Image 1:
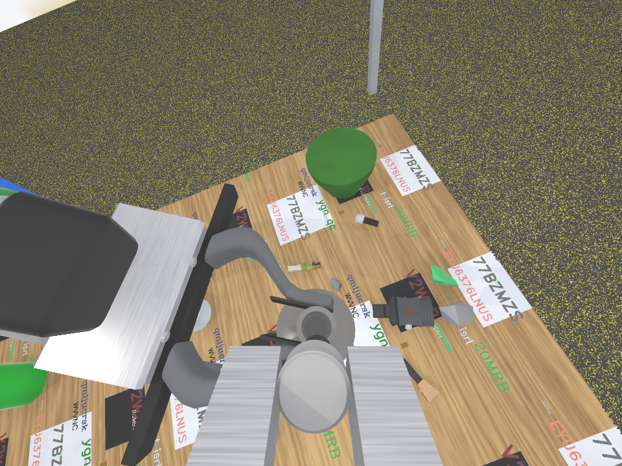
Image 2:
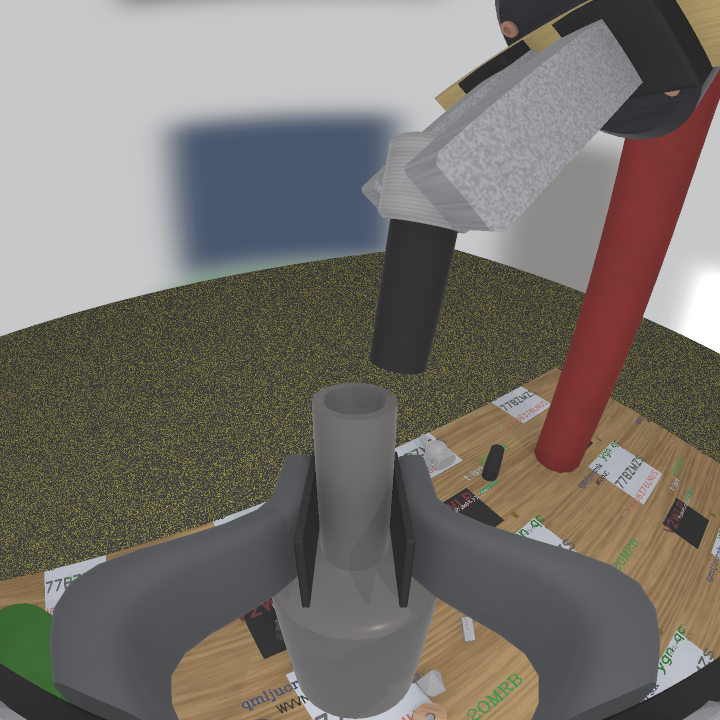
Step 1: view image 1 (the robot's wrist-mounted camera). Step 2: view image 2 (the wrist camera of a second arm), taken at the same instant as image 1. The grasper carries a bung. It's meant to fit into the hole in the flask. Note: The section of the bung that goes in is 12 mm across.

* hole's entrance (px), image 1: (316,326)
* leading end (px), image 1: (317,350)
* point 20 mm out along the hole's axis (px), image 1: (317,325)
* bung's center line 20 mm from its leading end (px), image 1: (315,365)
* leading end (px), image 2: (397,362)
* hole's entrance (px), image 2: (354,399)
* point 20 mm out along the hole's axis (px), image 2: (355,296)
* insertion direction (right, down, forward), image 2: [-0.01, 0.94, 0.34]
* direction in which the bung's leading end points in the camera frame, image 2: [-0.16, 0.93, 0.34]
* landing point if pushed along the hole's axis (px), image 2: (396,395)
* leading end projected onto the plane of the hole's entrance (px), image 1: (316,349)
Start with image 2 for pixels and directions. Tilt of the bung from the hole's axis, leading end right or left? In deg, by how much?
left, 9 deg
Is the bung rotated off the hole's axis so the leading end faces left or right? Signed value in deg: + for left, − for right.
9
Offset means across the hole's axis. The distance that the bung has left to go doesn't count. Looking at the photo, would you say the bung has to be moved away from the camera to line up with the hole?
No
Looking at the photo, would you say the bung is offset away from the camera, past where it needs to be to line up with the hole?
Yes
